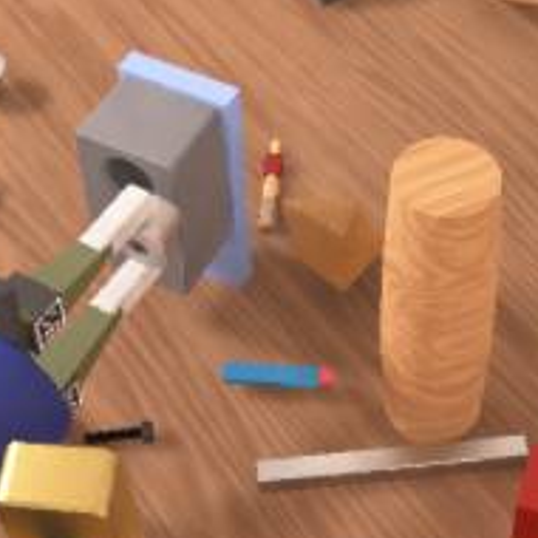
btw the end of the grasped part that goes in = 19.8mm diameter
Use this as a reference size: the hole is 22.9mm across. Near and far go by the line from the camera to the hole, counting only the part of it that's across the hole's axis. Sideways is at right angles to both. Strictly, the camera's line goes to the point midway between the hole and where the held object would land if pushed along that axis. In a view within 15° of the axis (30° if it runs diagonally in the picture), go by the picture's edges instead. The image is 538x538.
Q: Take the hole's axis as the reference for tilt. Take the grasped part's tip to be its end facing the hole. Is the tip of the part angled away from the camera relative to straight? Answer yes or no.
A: no

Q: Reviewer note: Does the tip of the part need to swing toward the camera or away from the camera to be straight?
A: The tip needs to swing 7° away from the camera.

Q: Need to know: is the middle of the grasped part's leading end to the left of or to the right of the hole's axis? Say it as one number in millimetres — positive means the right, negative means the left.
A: 18.1

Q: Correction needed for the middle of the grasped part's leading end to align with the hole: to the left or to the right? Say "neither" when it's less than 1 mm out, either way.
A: Left
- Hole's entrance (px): (128, 182)
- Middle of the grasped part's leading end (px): (162, 210)
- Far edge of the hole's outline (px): (119, 194)
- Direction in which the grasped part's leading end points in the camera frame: [0.48, -0.72, 0.50]
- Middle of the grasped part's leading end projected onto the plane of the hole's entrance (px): (167, 205)
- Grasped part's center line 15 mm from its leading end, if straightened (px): (142, 236)
